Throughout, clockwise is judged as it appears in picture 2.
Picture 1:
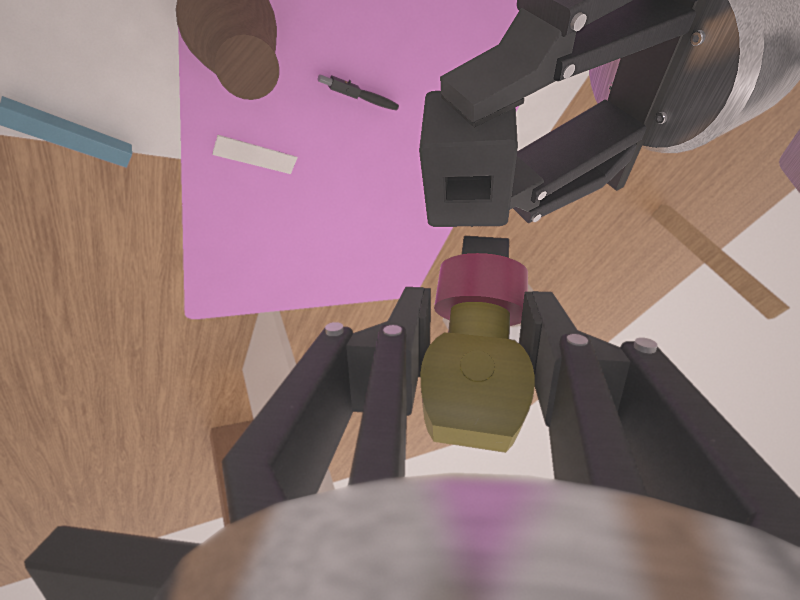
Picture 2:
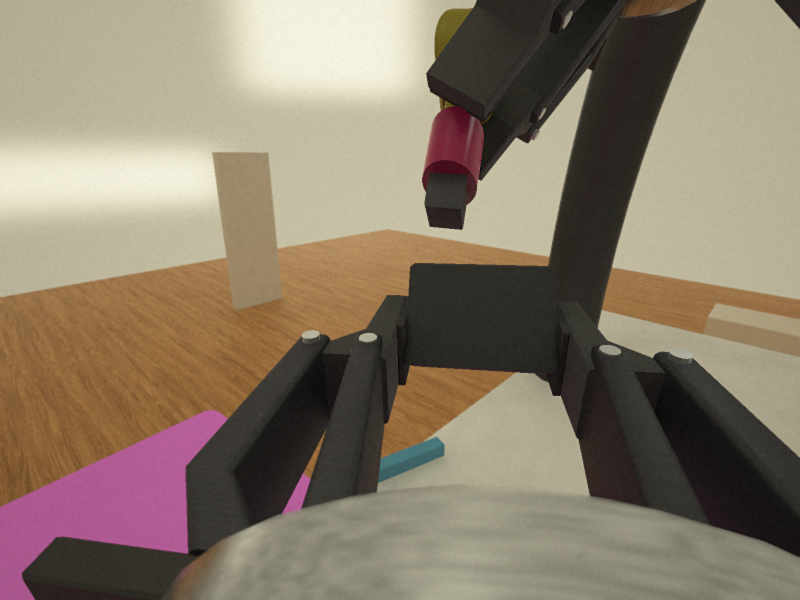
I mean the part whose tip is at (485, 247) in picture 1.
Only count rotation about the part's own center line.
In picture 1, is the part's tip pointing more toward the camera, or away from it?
away
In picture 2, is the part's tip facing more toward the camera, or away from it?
toward
